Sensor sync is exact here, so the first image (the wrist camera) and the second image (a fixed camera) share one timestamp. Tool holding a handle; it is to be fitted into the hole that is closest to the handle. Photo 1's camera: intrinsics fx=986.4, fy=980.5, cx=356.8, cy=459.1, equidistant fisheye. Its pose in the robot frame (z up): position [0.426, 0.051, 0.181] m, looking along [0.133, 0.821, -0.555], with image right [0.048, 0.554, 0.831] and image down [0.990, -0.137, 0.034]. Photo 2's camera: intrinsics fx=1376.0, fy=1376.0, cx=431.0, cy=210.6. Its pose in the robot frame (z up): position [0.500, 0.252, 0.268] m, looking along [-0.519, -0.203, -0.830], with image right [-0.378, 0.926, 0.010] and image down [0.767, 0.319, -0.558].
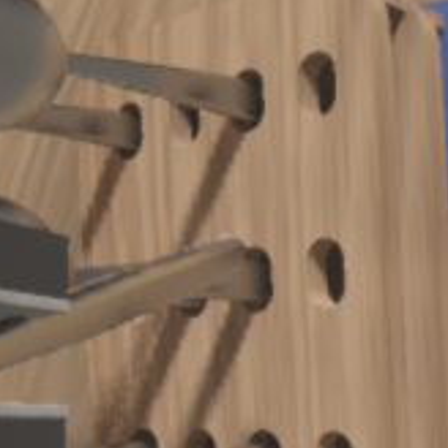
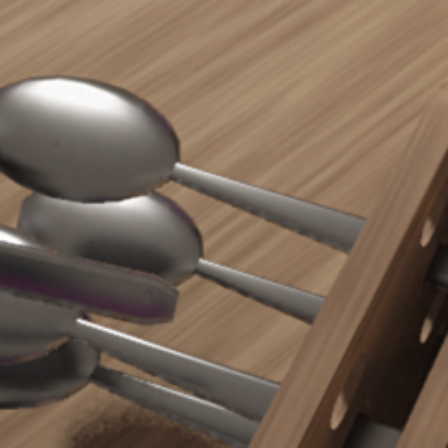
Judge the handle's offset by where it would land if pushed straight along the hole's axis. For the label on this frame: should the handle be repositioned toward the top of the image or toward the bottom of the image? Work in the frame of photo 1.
Bottom

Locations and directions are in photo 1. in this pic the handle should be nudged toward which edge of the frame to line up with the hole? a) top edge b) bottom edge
b

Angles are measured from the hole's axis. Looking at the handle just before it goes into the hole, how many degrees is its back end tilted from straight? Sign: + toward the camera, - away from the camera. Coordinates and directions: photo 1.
+11°

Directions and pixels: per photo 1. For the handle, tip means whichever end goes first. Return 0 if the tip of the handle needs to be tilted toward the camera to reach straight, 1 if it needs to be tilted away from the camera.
0

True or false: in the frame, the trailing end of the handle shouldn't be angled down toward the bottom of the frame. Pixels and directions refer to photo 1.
True

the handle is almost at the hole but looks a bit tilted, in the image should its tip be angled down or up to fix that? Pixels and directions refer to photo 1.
its tip should be angled down.

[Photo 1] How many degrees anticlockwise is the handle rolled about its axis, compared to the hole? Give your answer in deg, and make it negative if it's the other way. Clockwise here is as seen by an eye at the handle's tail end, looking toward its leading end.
-32

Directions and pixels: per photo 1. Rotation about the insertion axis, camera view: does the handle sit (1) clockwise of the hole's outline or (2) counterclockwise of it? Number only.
1
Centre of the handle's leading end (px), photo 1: (237, 254)
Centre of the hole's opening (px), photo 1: (325, 272)
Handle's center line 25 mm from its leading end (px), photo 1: (151, 285)
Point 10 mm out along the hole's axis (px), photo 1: (292, 271)
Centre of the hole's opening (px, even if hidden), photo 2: (311, 375)
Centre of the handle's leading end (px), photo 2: (176, 306)
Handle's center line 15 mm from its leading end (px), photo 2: (83, 285)
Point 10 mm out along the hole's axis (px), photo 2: (253, 353)
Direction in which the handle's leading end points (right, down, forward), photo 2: [0.97, 0.23, 0.06]
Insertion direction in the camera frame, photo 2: [0.93, 0.32, -0.20]
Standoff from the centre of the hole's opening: 25 mm
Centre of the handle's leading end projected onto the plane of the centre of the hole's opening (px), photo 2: (318, 360)
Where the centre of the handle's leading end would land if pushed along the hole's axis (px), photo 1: (326, 258)

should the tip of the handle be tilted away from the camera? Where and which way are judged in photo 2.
no

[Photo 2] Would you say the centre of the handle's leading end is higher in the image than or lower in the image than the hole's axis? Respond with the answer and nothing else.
Higher

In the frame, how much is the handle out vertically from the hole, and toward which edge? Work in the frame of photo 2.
3 mm, toward the top edge
